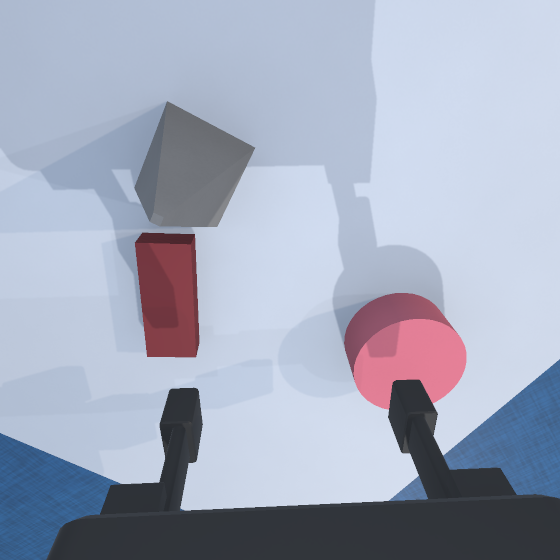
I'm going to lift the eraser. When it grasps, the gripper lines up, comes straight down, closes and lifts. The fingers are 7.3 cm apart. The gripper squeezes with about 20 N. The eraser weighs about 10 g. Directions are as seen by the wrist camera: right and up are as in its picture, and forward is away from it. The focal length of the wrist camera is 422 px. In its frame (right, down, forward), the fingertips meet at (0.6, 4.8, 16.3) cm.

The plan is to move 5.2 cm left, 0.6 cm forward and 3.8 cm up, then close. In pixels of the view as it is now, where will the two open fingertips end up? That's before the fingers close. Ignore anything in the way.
(73, 305) and (256, 300)

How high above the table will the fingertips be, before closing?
1.5 cm

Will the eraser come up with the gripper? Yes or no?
No

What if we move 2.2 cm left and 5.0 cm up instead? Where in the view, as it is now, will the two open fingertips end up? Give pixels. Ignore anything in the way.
(142, 276) and (332, 270)

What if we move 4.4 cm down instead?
(200, 522) and (389, 513)

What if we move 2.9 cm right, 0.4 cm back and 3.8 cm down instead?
(276, 511) and (469, 502)

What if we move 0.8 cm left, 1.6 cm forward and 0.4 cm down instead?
(189, 406) and (361, 399)

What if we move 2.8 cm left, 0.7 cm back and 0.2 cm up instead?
(121, 408) and (319, 400)

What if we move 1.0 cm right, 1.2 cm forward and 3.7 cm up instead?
(229, 309) and (405, 303)
